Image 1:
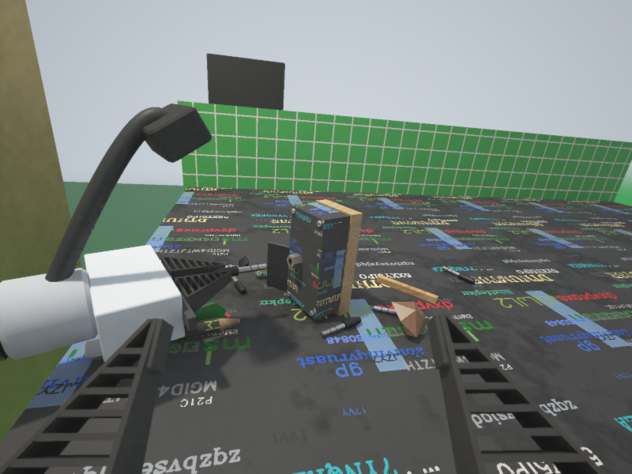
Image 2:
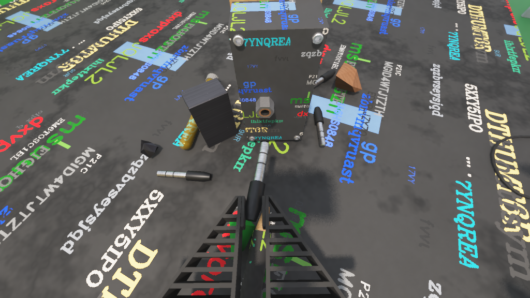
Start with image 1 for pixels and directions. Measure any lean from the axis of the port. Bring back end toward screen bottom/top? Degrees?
Toward screen bottom, 4°
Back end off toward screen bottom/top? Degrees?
Toward screen top, 4°
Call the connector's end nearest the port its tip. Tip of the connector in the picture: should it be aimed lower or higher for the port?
higher
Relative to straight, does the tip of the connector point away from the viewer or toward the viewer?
toward
